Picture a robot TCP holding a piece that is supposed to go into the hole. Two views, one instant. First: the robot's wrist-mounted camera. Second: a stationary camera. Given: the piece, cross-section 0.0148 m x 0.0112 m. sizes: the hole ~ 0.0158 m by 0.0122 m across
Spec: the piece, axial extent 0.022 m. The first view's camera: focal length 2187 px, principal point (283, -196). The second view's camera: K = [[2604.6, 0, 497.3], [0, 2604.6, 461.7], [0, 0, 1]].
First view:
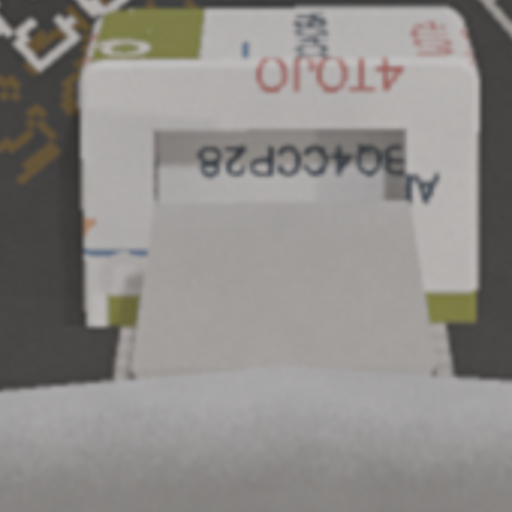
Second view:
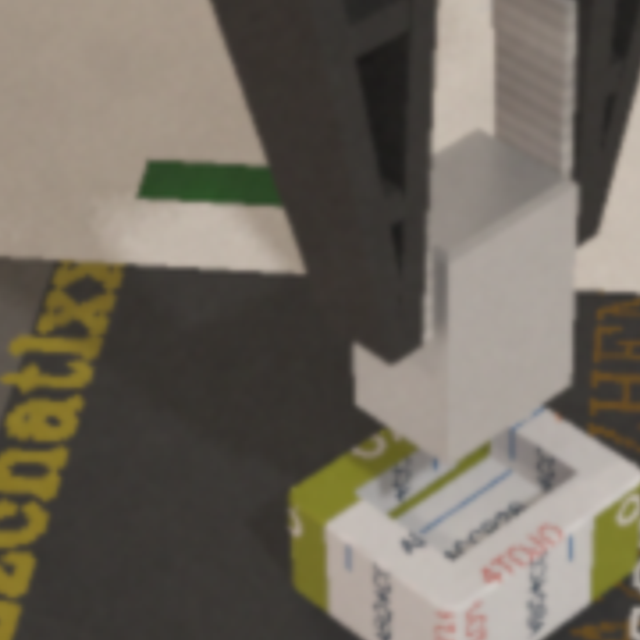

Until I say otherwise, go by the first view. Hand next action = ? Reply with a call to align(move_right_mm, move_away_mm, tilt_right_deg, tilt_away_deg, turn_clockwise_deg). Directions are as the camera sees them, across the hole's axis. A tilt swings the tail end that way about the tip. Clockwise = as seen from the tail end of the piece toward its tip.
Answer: align(-0.1, -0.2, 0, 0, 0)
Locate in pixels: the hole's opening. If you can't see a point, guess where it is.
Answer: (280, 220)
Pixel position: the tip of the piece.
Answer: (282, 287)
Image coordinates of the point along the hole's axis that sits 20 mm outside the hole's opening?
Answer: (280, 364)
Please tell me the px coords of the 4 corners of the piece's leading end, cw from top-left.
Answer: (165, 209), (398, 207), (398, 364), (168, 366)
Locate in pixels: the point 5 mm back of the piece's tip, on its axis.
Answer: (283, 324)
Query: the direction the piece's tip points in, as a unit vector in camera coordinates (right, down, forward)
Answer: [0.00, -0.20, 0.98]
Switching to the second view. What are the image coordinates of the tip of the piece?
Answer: (464, 399)
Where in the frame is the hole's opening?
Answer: (467, 482)
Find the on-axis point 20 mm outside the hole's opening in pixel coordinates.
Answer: (467, 304)
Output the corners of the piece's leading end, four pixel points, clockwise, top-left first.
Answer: (366, 410), (478, 337), (560, 389), (448, 465)
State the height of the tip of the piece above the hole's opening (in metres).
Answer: 0.010 m
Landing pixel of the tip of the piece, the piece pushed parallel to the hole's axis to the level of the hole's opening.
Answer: (464, 481)
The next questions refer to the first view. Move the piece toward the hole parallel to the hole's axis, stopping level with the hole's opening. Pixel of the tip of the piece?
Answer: (282, 224)
